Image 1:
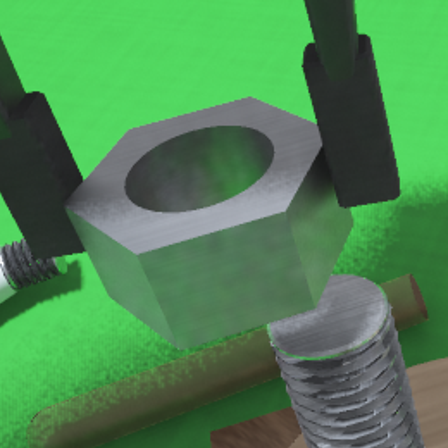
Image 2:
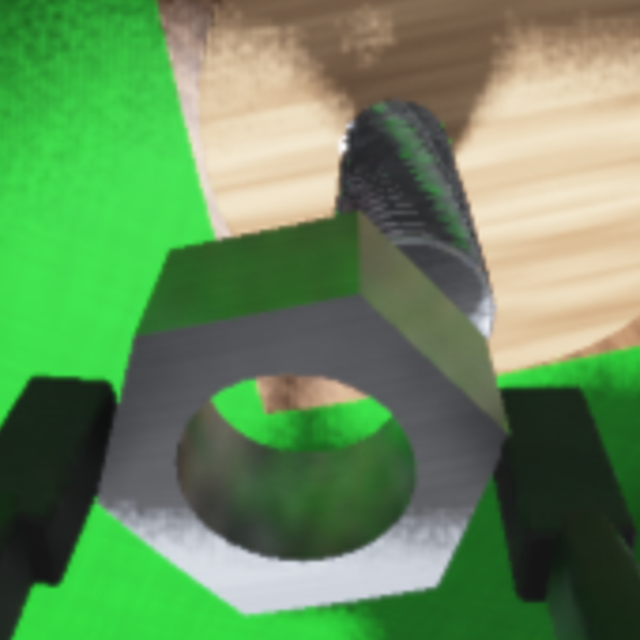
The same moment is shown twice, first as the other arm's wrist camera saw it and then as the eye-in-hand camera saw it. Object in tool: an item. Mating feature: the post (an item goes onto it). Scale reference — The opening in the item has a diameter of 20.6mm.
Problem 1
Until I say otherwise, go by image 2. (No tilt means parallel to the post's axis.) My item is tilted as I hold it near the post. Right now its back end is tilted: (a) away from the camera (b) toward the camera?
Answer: a

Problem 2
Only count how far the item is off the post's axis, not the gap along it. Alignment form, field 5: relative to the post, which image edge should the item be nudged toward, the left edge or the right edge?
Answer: Right edge

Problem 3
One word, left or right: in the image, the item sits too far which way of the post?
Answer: left
